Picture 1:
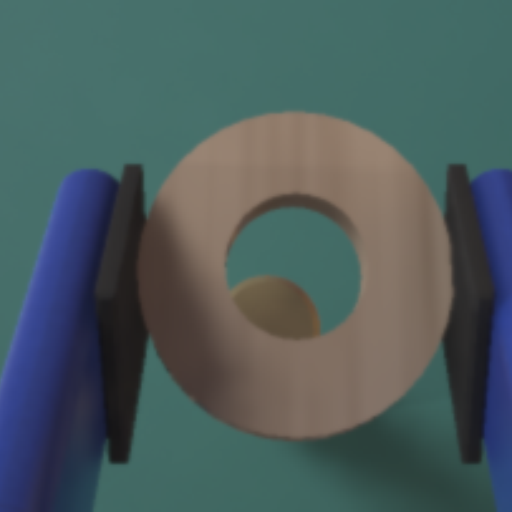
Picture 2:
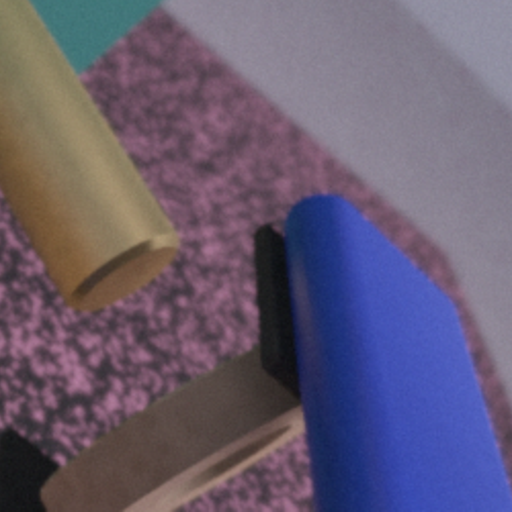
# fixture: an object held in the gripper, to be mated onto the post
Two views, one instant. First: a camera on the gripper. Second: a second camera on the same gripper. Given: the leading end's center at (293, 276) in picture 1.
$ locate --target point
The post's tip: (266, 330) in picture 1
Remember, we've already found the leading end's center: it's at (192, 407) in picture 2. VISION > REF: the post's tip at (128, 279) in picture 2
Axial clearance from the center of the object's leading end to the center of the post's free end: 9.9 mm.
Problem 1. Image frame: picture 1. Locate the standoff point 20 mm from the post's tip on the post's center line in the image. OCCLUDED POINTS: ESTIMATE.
(260, 291)
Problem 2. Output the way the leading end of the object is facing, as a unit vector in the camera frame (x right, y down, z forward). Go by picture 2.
[-0.49, -0.80, 0.36]
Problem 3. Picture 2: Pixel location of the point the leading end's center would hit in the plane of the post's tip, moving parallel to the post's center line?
(125, 296)
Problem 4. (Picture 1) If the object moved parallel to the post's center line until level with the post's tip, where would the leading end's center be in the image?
(293, 296)
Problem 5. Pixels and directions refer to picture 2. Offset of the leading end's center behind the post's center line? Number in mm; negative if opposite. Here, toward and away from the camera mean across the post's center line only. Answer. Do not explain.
+3.7
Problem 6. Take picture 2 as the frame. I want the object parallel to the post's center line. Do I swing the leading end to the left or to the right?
left
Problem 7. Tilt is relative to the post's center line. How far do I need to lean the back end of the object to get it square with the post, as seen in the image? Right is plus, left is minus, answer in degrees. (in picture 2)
3°
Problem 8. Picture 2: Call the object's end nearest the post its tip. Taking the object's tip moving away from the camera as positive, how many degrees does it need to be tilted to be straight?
2°
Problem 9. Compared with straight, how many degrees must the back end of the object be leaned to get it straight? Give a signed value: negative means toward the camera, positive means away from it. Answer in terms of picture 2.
-2°
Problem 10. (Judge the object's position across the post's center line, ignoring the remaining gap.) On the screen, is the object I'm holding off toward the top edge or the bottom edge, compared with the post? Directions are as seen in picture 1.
top
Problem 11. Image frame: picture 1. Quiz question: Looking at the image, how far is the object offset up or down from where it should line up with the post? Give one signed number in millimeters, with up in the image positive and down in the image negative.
+2.9 mm
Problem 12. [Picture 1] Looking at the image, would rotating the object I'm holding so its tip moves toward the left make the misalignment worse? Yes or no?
Yes
